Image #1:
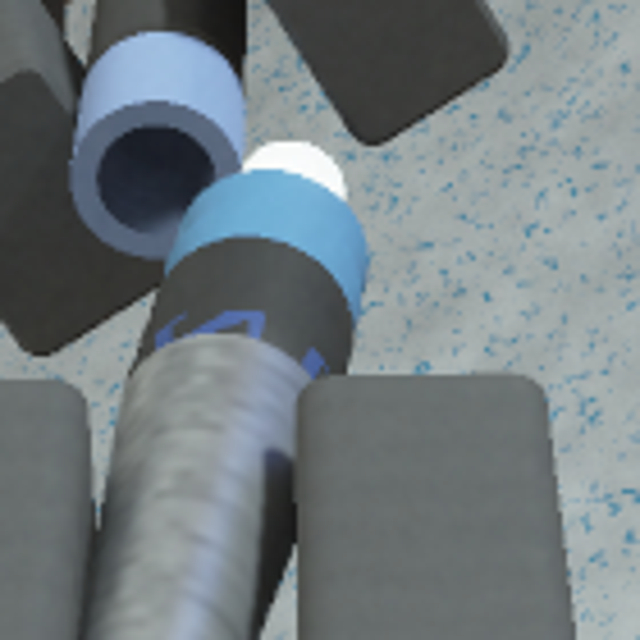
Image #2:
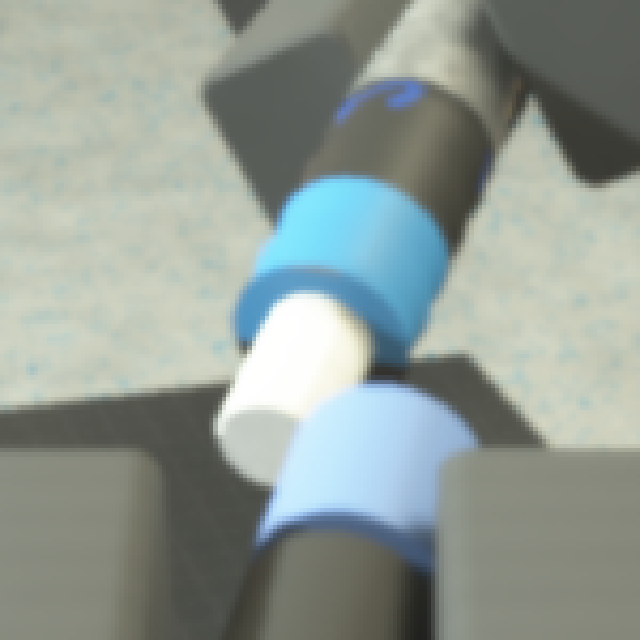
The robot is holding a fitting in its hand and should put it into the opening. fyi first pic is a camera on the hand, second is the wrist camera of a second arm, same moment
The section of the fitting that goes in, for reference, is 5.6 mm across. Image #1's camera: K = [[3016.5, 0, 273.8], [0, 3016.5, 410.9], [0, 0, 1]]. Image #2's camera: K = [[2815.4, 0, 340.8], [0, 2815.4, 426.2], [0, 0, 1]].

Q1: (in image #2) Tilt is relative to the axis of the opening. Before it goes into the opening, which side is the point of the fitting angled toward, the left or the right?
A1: It's angled toward the left.
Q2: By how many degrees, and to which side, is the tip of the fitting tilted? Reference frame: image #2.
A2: 4° to the left
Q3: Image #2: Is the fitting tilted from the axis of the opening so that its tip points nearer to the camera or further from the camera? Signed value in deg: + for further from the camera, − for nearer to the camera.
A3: 6
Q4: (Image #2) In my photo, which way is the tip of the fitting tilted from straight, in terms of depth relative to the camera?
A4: Away from the camera
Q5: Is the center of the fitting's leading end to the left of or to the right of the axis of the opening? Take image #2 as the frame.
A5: Left
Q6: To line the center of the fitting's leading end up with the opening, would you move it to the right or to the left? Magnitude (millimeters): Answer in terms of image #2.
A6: 5.8 mm right
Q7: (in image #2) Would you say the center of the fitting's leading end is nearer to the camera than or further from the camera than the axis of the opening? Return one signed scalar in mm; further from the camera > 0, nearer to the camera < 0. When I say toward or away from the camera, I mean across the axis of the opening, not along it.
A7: 4.4
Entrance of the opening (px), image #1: (156, 180)
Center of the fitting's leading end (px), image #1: (291, 189)
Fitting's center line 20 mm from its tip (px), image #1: (243, 360)
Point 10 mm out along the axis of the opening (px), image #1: (149, 262)
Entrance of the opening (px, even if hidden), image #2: (389, 464)
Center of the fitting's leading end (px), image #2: (269, 445)
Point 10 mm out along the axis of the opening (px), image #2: (426, 349)
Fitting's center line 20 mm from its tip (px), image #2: (379, 217)
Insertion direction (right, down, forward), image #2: [-0.20, 0.57, -0.80]
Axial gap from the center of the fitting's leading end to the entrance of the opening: 3.9 mm
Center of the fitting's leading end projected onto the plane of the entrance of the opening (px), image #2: (251, 492)
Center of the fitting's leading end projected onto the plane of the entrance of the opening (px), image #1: (291, 158)
